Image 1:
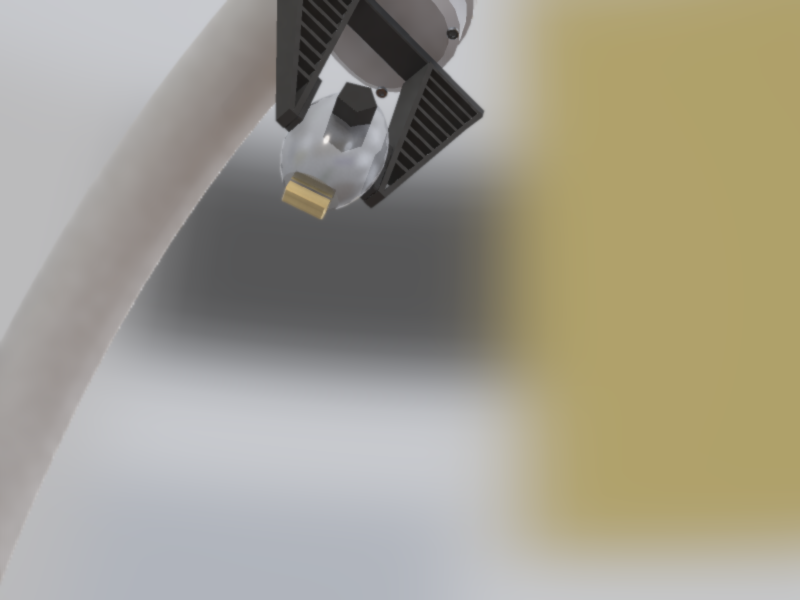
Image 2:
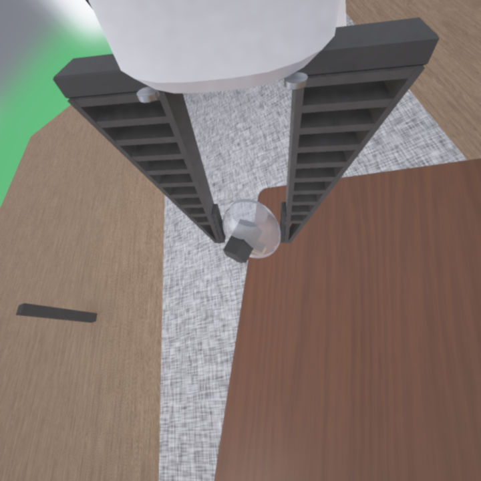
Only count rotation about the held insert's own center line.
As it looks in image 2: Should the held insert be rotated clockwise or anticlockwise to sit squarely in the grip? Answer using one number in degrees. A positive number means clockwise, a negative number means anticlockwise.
-24.7
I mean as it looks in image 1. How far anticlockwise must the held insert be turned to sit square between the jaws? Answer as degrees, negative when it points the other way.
-24.7
